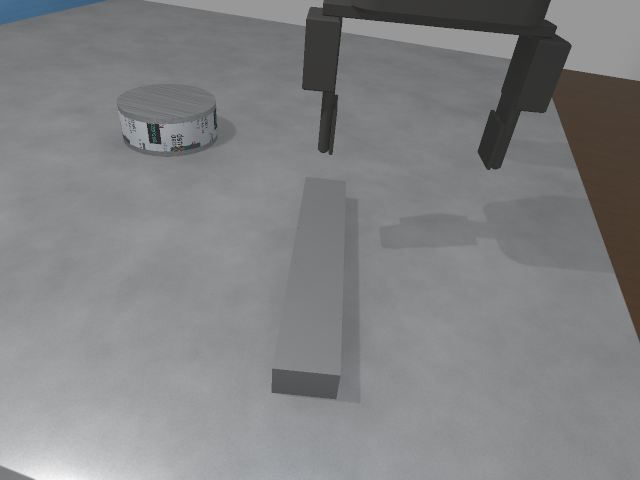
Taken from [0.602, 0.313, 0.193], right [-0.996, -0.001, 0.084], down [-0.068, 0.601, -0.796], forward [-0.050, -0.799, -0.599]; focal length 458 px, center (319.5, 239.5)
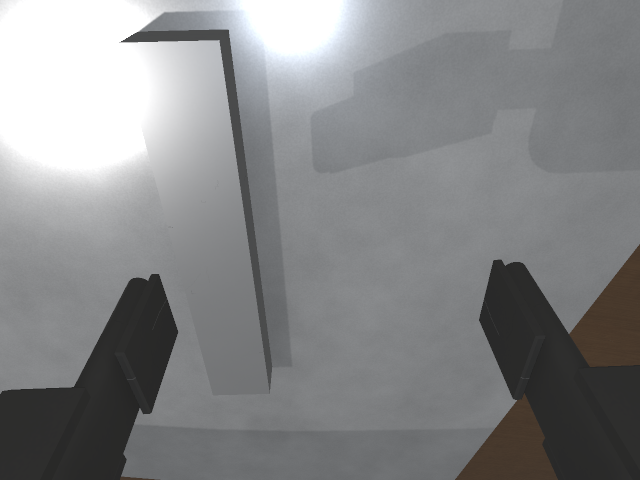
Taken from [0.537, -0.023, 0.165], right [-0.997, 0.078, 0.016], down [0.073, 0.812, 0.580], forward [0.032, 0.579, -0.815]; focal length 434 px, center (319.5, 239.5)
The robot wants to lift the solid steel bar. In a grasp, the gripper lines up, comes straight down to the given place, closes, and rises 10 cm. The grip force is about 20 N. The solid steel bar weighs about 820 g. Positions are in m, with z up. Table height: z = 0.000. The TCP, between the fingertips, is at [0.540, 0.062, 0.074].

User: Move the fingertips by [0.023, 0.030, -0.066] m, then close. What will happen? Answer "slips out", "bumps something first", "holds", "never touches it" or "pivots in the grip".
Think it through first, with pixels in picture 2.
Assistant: Open fingertips: [177, 254] and [377, 245]
Their height above the table: 0.008 m
Way in: clear.
The fingers overlap it by 0.010 m from their tips.
Width at the pads: 0.031 m
Once gripped, the pads press on it head-on.
Weight: about 820 g
Center of mass: [218, 254], 0.000 m horizontally from the middle of where it's gripped
The pads can hold that.
Answer: holds

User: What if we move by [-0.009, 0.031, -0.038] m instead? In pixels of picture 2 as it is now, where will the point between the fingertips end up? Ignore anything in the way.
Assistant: [352, 287]

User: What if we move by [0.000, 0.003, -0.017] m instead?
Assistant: [326, 268]

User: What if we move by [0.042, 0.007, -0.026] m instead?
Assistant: [204, 267]

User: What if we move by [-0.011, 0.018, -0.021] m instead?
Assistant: [360, 290]

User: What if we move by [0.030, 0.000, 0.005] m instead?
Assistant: [221, 316]

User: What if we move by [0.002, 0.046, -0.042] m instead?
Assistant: [326, 309]

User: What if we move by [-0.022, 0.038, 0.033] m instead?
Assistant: [422, 479]
